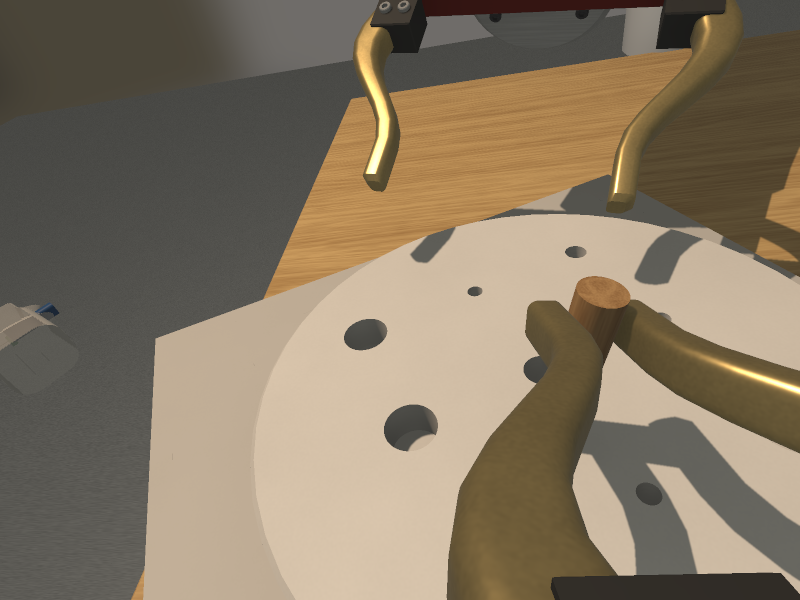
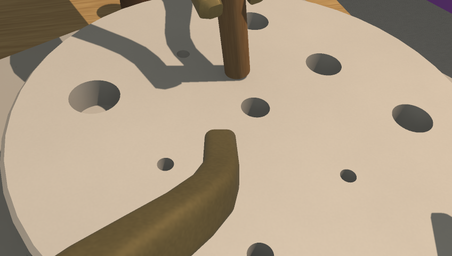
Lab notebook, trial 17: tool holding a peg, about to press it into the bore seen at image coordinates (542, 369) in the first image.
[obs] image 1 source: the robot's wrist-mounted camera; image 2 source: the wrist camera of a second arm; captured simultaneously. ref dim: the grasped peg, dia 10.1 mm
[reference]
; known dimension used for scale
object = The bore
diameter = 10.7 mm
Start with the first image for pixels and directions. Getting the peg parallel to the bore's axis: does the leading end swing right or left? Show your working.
Leading end at [554, 428]
30 mm back along its center line: [584, 344]
If it were straight, that would be at [559, 347]
The difference has a component of 25.0 px right
At about 4.99 px/mm, that's 25.0 / 4.99 = 5.0 mm
Its rear end leans asin(5.0 / 30) = 10° that way, so its leading end points left
So: Right

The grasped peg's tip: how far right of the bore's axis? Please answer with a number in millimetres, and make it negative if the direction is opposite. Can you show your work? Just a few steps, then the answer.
Leading end at [554, 428], bore at [542, 369]
Gap along the axis ≈ 1.3 mm
Pushed straight in, it lands at [554, 431]
Its miss has a component of 14.4 px right
Scale that way ≈ 3.88 px/mm
Offset = 14.4 / 3.88 = 3.7 mm
So: 3.7

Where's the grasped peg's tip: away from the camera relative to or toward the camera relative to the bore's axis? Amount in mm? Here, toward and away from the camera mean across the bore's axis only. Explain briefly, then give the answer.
The first image: leading end at [554, 428], bore at [542, 369]
The second image: leading end at [237, 70], bore at [255, 107]
Let g be the gap along the axis, d the offset away from the first image's camera, and s the offset to the right in the first image
s ≈ 3.7 mm
In the first image it looks -14.5 mm out along the axis: 0.65 g + 0.76 d - 0.01 s = -14.5
In the second image it looks 13.3 mm out along the axis: 0.74 g - 0.65 d - 0.19 s = 13.3
Solving: g = 1.3 mm, d = -20.1 mm
So: 20.1 mm toward
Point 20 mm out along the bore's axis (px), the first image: [544, 319]
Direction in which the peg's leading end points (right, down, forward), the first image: [-0.01, 0.77, 0.64]
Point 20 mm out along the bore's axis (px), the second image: [262, 63]
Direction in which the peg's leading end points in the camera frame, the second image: [0.09, 0.63, 0.77]
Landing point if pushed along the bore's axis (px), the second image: [237, 72]

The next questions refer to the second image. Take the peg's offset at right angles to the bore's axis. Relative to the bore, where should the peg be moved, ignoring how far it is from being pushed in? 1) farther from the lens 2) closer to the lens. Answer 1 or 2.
2

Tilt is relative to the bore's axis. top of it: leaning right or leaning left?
left

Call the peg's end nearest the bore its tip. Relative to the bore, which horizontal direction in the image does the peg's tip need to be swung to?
Left

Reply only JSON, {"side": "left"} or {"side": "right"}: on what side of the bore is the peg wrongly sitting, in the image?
{"side": "left"}
